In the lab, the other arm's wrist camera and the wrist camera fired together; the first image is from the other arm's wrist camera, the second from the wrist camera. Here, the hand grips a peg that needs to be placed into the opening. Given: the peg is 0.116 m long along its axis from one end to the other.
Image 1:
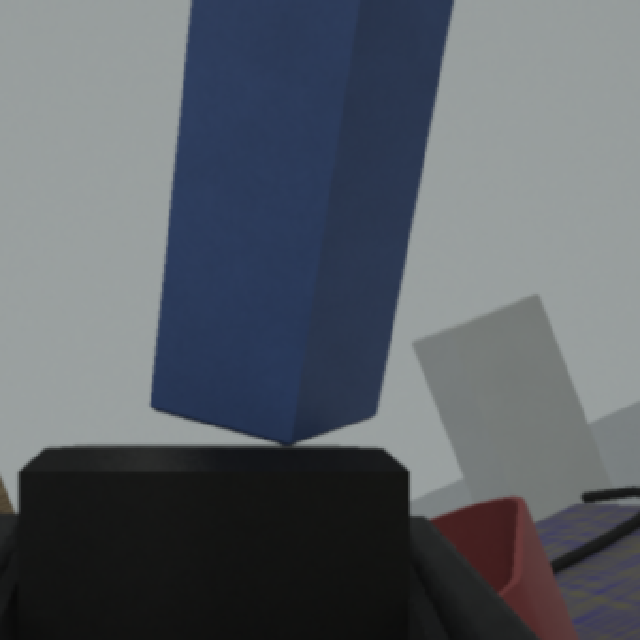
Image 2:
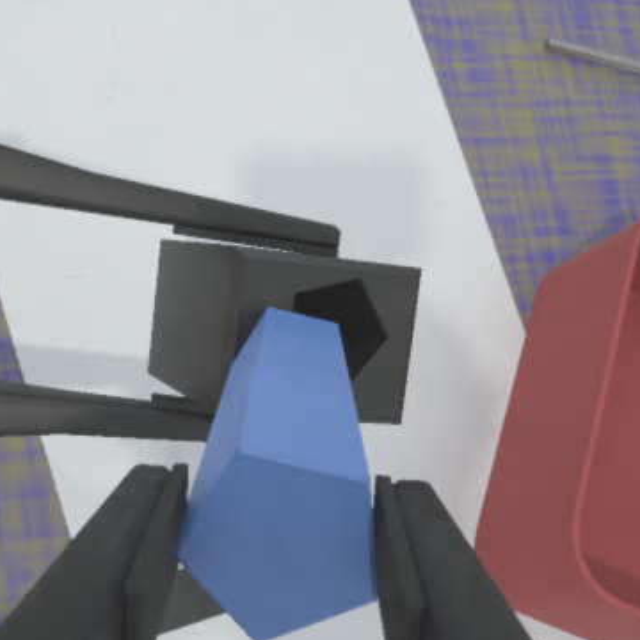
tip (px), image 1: x=256, y=402
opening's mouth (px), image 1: x=194, y=445
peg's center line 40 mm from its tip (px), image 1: x=306, y=43
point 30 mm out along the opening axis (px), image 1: x=195, y=214
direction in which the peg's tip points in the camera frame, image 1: [-0.12, 0.92, 0.36]
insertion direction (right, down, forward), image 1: [0.00, 1.00, 0.01]
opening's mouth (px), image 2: x=336, y=334
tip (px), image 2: x=291, y=361
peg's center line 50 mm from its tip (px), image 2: x=288, y=415
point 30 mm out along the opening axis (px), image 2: x=391, y=348
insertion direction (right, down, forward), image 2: [-0.36, -0.17, 0.92]
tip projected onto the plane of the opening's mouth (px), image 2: x=283, y=358
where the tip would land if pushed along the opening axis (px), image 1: x=256, y=446
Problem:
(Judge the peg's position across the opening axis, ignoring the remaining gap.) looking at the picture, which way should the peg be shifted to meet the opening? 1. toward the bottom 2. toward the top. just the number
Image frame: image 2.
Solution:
2
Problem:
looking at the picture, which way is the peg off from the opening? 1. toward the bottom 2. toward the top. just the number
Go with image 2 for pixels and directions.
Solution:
1
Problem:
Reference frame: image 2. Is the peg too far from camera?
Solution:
No
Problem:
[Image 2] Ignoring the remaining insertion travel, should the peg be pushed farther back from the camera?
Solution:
Yes.
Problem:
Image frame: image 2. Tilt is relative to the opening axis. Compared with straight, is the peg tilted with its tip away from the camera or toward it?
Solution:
It's tilted with its tip away from the camera.
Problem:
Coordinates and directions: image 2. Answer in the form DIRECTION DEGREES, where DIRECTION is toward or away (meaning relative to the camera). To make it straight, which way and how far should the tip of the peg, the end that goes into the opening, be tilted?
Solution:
toward 20
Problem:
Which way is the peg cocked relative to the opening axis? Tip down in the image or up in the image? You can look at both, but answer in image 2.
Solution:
up
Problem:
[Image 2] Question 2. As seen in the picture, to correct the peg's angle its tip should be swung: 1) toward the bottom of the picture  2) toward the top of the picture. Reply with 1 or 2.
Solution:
1
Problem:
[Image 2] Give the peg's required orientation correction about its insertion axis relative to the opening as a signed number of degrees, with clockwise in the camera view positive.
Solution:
-24°
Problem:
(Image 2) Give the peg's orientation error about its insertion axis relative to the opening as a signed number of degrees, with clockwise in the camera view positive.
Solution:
24°
